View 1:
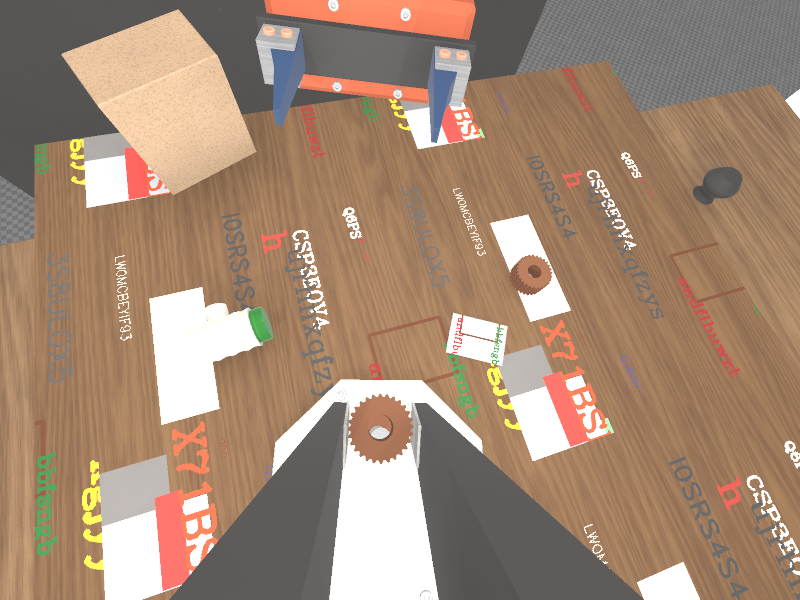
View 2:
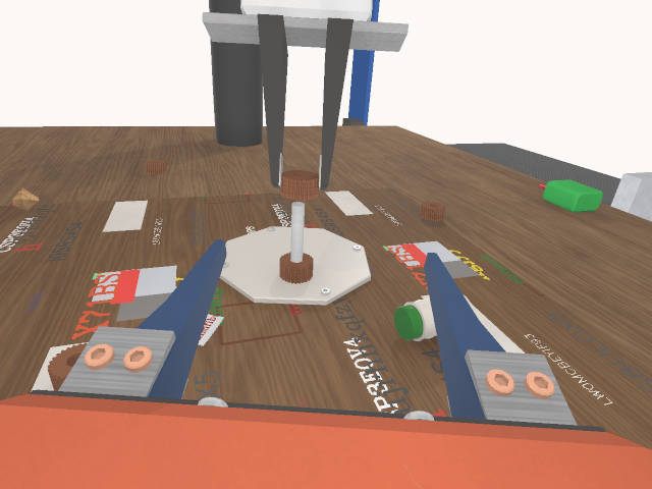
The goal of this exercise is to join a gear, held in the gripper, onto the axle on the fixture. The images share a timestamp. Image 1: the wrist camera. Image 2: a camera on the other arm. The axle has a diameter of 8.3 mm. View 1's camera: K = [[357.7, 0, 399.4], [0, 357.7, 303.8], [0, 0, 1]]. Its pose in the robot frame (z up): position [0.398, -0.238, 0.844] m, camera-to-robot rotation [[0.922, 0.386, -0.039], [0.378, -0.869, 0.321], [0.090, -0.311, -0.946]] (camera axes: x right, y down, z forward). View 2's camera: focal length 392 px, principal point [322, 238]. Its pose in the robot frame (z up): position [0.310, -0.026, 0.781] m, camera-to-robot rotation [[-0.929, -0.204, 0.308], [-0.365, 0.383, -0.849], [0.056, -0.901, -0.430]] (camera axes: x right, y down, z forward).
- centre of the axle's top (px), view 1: [380, 438]
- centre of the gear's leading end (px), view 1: [379, 426]
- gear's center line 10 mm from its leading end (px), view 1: [380, 427]
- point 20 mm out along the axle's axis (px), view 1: [383, 441]
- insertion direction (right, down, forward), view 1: [-0.09, 0.31, 0.95]
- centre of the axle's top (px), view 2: [298, 204]
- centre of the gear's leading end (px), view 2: [299, 194]
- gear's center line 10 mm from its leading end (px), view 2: [300, 178]
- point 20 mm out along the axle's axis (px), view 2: [299, 173]
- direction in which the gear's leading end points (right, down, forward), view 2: [-0.06, 0.91, 0.41]
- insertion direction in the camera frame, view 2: [-0.06, 0.90, 0.43]
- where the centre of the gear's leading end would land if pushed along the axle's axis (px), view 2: [299, 206]
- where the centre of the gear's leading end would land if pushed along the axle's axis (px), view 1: [379, 426]
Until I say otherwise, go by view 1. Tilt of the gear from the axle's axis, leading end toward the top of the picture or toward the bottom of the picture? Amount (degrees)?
1° up
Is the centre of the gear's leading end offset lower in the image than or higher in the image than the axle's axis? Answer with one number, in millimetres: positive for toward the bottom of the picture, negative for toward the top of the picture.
-5
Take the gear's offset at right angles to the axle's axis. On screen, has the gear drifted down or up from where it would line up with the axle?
Up
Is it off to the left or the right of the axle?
left
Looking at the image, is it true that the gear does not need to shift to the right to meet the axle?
No
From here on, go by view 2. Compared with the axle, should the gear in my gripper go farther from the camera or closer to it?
It should go farther from the camera.
